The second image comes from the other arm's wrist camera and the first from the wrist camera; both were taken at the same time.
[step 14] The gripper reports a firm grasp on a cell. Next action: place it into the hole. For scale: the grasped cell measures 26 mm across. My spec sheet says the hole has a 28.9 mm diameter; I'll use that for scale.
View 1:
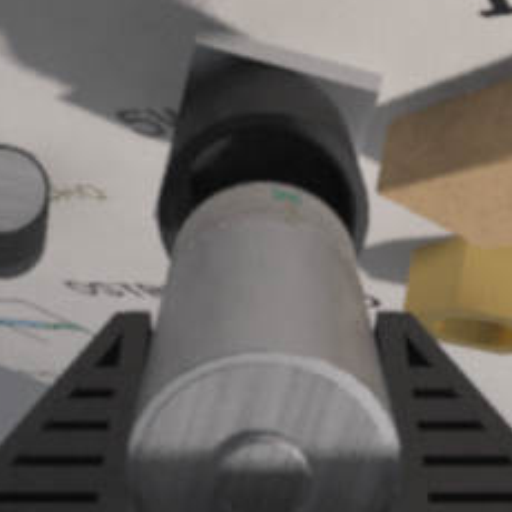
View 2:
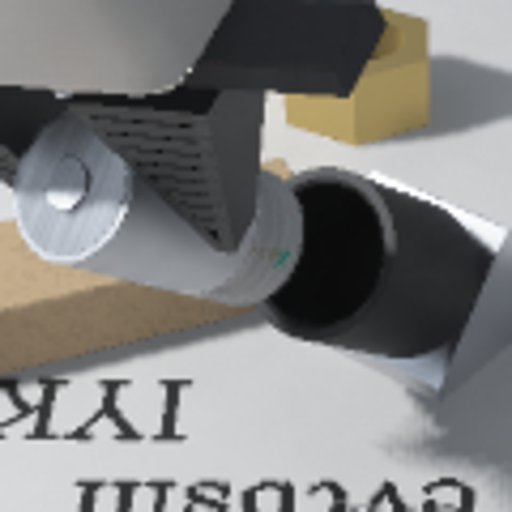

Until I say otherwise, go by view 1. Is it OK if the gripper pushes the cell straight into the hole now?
Yes. It's lined up and straight, so slide it straight in.
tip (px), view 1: [263, 270]
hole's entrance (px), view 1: [263, 216]
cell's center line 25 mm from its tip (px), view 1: [263, 352]
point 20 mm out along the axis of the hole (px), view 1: [263, 262]
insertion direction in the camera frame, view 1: [0.00, -0.38, 0.92]
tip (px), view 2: [245, 236]
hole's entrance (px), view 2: [317, 253]
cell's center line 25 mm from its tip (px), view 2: [163, 212]
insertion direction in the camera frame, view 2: [0.50, 0.26, 0.83]
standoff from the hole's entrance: 24.8 mm
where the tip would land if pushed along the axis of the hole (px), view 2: [316, 257]
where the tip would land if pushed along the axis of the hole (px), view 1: [263, 212]
